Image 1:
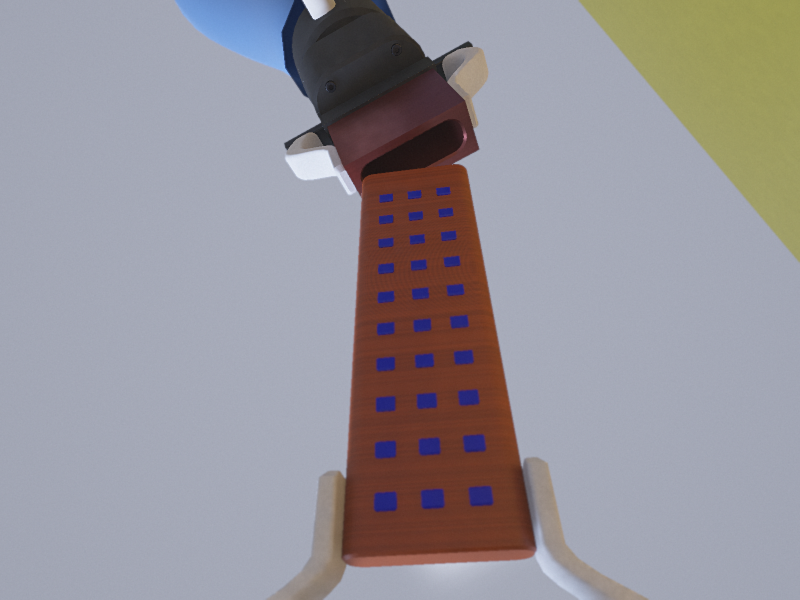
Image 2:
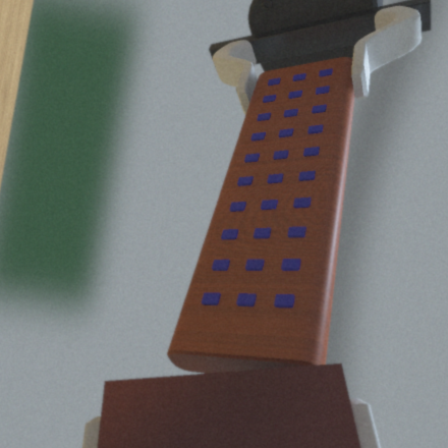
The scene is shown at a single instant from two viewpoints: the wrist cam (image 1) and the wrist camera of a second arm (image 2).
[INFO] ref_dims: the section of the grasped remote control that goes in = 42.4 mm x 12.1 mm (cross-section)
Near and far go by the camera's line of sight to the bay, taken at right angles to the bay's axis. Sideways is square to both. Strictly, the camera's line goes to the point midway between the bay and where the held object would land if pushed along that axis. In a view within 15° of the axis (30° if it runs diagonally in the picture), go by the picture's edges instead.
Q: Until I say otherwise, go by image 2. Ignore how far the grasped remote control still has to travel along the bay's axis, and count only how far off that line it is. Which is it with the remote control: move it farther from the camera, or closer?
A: Move it closer to the camera, 4.5 mm.
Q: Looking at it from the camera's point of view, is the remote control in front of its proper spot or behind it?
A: behind
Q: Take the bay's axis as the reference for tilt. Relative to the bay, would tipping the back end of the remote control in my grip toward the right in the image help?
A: No
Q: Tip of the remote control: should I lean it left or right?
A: Right.
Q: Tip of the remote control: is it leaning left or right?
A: Left.
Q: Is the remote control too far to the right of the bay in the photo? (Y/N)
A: Y
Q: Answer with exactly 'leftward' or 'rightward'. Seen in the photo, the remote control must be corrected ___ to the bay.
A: leftward
